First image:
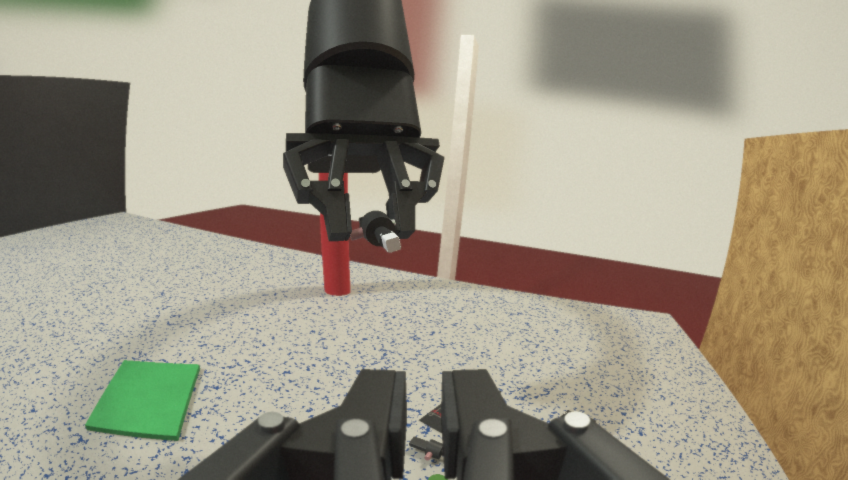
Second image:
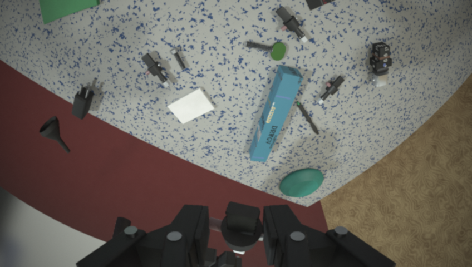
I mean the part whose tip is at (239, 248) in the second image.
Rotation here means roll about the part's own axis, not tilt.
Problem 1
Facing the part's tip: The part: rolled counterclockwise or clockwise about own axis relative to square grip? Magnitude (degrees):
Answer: 15 degrees counterclockwise
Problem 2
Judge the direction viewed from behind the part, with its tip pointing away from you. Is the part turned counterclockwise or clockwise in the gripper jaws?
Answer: Clockwise
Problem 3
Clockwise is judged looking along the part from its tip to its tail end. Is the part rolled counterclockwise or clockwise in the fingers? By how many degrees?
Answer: 15 degrees counterclockwise
